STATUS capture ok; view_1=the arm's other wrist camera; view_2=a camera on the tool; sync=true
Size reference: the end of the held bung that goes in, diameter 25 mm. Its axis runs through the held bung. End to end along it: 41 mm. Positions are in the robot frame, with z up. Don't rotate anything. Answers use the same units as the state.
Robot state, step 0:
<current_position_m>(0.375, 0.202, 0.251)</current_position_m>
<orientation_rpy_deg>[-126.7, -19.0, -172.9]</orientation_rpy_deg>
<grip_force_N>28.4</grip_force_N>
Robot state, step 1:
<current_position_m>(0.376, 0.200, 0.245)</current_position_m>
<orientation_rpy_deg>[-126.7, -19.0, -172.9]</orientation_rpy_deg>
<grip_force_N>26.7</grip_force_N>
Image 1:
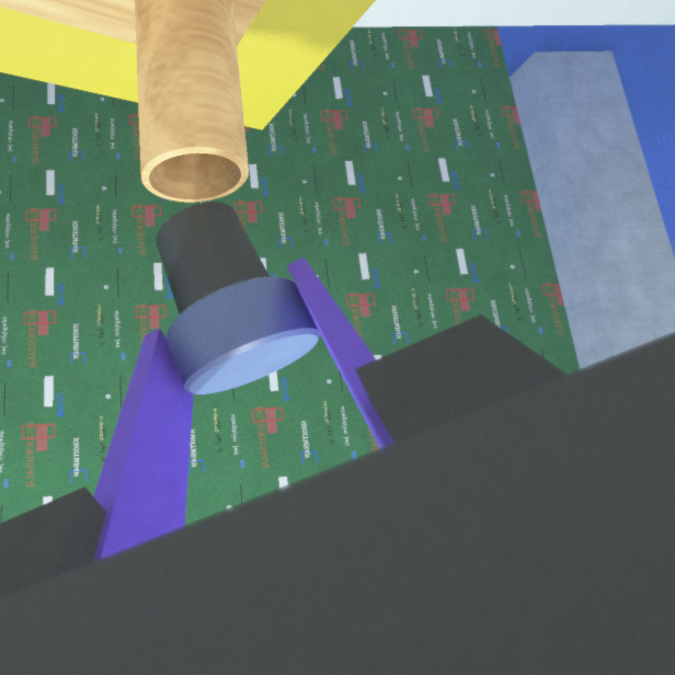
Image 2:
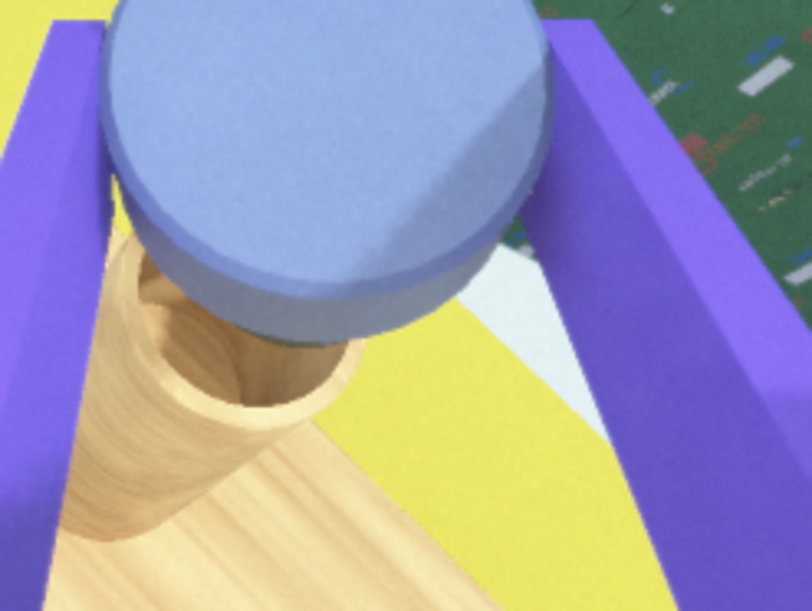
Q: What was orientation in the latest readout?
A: [-126.7, -19.0, -172.9]
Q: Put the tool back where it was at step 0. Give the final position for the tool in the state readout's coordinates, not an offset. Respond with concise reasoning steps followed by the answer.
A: Now at (0.376, 0.200, 0.245)
Move by (-0.001, 0.002, 0.006)
x: 0.376 - 0.001 = 0.375
y: 0.200 + 0.002 = 0.202
z: 0.245 + 0.006 = 0.251
Final answer: (0.375, 0.202, 0.251)
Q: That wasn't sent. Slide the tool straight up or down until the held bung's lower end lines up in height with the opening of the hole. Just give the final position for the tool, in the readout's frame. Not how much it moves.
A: (0.376, 0.200, 0.230)
